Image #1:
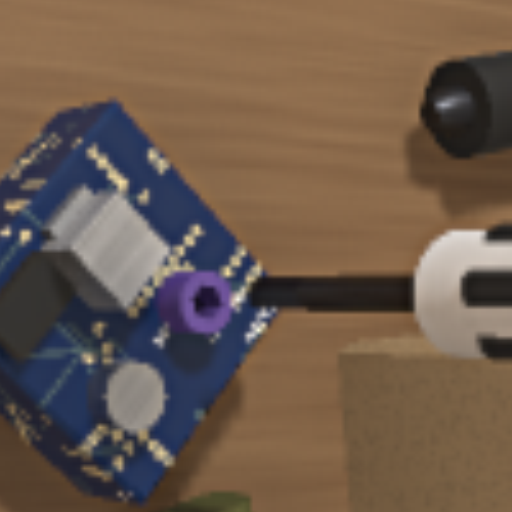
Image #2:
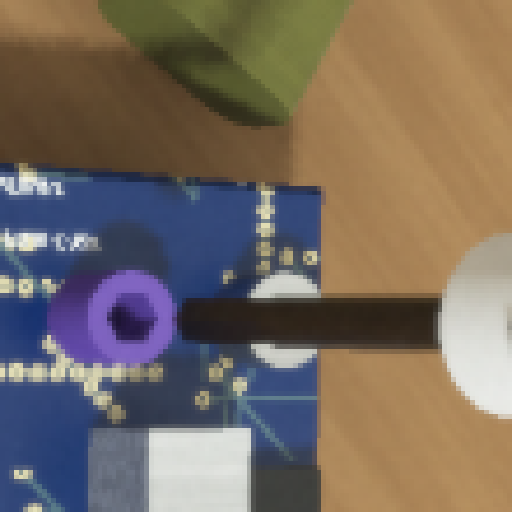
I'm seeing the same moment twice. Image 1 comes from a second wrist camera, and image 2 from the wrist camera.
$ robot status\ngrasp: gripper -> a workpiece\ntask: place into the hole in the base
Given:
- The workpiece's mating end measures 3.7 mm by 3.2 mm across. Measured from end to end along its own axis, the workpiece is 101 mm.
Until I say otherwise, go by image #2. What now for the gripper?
Shift the workpiece 1.1 mm away from the viewer. Then push it straight in.
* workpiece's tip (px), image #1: [258, 293]
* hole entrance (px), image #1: [207, 302]
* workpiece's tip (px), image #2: [194, 320]
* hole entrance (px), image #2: [132, 318]
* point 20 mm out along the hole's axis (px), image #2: [297, 319]
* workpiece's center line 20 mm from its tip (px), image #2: [373, 323]
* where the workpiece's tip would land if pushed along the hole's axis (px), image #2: [118, 320]
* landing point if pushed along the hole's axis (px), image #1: [211, 294]
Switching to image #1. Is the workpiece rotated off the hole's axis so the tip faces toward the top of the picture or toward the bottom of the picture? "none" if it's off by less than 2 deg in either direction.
none
